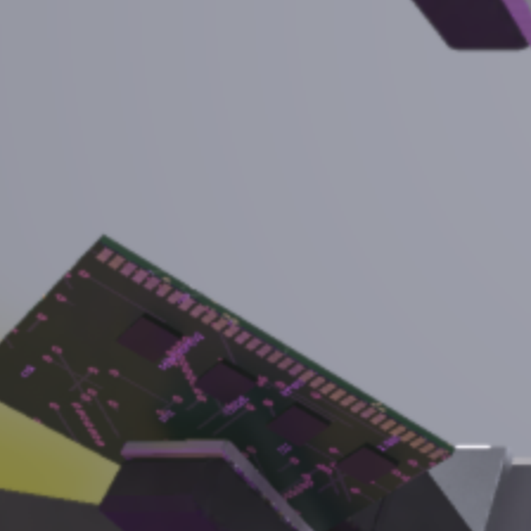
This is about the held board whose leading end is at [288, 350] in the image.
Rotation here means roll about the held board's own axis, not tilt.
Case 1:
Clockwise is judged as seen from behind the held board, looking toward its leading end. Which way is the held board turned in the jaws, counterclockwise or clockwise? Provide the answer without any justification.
counterclockwise

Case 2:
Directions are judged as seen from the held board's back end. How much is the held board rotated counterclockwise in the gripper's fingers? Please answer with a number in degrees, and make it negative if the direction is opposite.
5

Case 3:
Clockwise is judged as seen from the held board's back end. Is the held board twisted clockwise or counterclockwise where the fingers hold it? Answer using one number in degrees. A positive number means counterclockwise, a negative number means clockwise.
5

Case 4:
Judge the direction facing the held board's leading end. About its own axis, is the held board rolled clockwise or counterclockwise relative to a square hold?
clockwise
